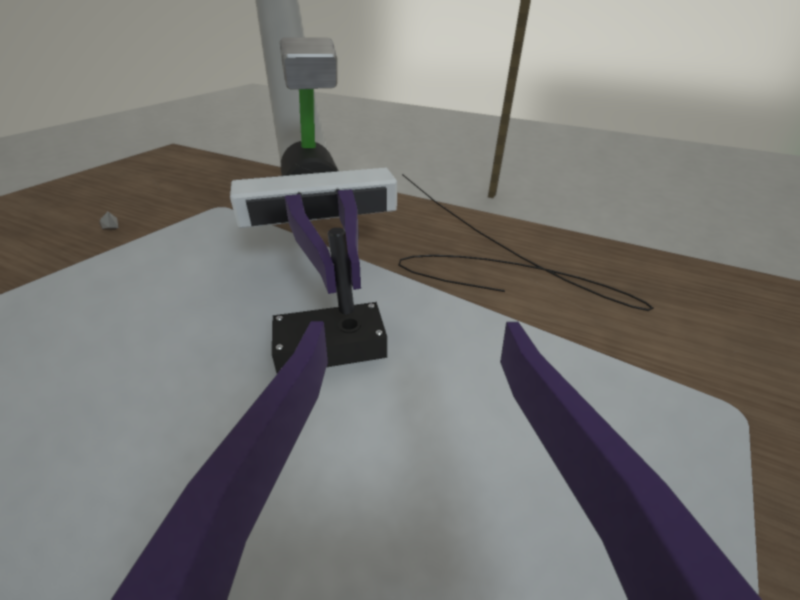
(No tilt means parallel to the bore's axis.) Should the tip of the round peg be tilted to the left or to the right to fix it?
The tip should be tilted to the left.
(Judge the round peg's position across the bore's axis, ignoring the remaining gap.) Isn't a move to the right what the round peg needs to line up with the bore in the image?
Yes
